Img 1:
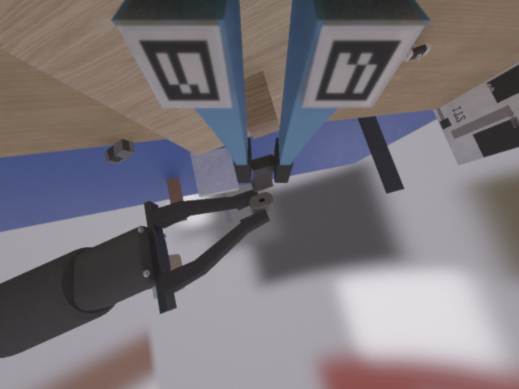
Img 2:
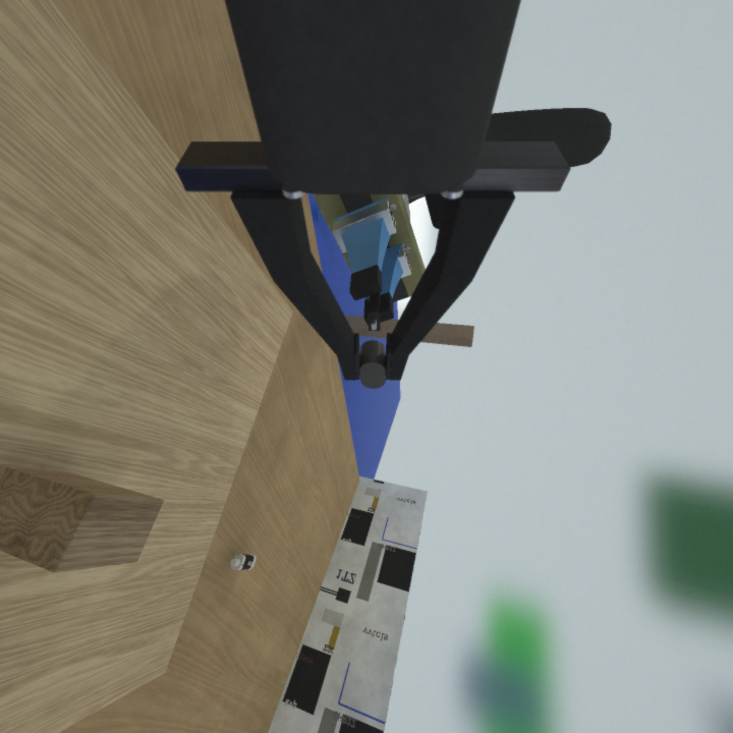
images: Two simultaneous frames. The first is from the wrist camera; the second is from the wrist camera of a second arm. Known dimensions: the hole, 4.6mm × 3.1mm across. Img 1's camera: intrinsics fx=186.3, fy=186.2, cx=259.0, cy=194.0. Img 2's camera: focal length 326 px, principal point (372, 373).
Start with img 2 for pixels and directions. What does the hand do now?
It's lined up and straight, so guide it straight in.
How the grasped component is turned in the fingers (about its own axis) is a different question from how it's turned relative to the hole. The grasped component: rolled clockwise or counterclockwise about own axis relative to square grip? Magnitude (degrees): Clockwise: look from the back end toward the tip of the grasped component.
Can't tell exactly from this view: probably between 10° clockwise and 29° counterclockwise. I'd look again from closer, or from another side.
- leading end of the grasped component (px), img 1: (262, 188)
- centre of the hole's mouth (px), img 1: (261, 200)
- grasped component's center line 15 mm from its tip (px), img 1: (262, 176)
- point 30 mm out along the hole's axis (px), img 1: (262, 180)
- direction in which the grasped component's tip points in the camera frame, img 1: [0.00, 0.43, 0.90]
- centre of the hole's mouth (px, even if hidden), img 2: (373, 352)
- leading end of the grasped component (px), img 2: (373, 327)
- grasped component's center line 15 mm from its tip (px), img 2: (374, 310)
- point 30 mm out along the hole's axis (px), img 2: (374, 315)
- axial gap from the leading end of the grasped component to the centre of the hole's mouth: 19.7 mm
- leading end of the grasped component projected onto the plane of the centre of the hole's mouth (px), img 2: (373, 352)
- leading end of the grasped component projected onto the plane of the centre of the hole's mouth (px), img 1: (261, 200)
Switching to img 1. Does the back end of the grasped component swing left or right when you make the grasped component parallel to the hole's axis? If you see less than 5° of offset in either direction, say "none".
none
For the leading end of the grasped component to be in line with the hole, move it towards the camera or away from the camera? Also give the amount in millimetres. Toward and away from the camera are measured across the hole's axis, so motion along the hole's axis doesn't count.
0.0 mm
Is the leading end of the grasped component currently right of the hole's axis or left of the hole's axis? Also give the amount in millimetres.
0.0 mm
